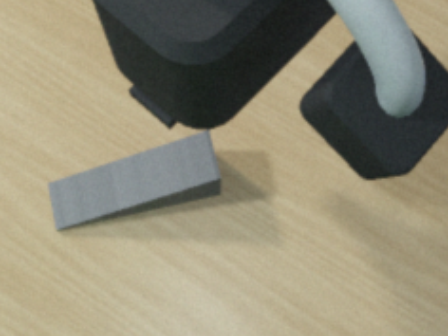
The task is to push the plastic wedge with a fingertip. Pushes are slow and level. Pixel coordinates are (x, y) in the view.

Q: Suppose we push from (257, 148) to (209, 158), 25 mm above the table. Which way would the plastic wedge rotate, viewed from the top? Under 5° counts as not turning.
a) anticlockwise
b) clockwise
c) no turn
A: c
